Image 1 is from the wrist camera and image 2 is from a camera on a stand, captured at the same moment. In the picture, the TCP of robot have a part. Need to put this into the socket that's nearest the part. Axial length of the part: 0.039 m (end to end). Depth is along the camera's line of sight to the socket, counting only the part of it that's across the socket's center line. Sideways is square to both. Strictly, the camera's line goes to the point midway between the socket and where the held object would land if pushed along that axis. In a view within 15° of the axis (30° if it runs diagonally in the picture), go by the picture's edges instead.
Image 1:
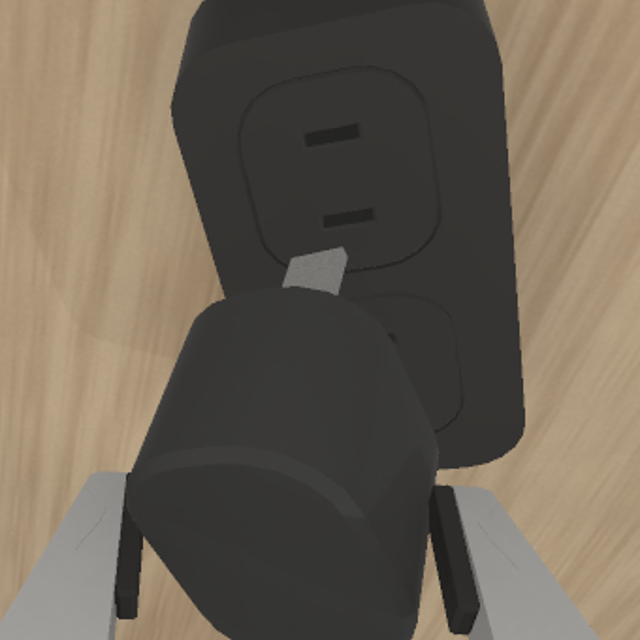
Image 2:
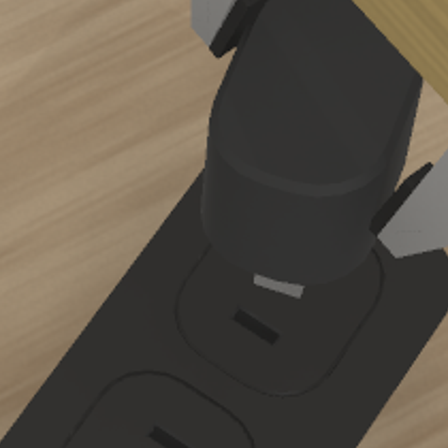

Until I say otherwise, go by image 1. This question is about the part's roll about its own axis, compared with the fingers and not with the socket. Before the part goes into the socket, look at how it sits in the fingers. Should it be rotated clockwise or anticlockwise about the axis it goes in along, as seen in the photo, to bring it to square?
It should be rotated clockwise.
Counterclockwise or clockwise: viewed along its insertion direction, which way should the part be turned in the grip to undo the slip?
It should be turned clockwise in the grip.
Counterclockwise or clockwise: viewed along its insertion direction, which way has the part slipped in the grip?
It has slipped counterclockwise in the grip.
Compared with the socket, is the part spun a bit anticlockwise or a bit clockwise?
anticlockwise
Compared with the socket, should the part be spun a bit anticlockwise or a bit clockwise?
clockwise
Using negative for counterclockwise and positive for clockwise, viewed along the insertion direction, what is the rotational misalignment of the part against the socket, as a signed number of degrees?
-12°
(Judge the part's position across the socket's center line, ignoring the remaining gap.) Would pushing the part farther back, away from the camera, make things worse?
Yes
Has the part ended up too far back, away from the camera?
Yes
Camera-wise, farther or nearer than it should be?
Farther
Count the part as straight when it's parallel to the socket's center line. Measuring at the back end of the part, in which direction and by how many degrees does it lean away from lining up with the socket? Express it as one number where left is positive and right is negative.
+10°
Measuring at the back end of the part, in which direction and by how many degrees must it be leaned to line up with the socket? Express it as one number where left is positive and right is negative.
-10°
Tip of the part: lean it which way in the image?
Left
